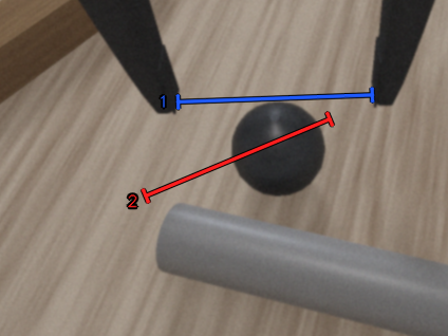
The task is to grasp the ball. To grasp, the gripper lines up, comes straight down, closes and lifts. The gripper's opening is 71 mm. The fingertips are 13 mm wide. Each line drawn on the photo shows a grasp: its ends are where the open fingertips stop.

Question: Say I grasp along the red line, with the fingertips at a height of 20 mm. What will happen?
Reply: It's held firmly, and lifts cleanly.
